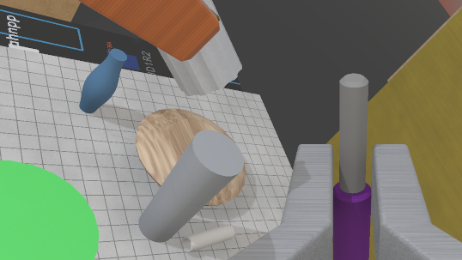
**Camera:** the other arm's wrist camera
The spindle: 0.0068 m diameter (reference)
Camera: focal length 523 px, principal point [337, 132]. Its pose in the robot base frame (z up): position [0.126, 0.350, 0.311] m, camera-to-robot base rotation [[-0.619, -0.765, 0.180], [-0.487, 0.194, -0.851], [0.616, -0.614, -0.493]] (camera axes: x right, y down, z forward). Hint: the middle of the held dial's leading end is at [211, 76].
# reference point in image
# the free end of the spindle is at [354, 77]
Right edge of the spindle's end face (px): [364, 77]
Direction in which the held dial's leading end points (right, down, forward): [0.27, 0.76, 0.59]
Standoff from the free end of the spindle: 4 mm
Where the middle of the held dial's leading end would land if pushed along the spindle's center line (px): [213, 92]
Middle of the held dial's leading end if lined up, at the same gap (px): [354, 62]
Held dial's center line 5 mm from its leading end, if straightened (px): [208, 55]
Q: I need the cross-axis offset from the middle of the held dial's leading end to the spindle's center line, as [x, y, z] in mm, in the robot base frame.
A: [-15.0, -21.9, 18.3]
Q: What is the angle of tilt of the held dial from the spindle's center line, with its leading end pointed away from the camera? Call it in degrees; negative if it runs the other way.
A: +6
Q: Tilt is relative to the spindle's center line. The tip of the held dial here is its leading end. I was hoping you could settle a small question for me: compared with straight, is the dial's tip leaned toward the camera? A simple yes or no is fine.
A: No
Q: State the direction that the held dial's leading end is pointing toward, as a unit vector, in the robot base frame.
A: [-0.64, -0.49, -0.59]
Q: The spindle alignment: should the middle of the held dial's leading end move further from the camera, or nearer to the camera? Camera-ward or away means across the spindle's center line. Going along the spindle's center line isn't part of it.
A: Further
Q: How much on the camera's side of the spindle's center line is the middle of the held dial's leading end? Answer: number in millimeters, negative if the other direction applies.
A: +5
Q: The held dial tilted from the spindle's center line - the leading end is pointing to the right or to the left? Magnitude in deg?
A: 17° right
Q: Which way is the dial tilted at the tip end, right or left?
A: Right
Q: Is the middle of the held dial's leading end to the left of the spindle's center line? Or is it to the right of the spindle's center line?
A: Left
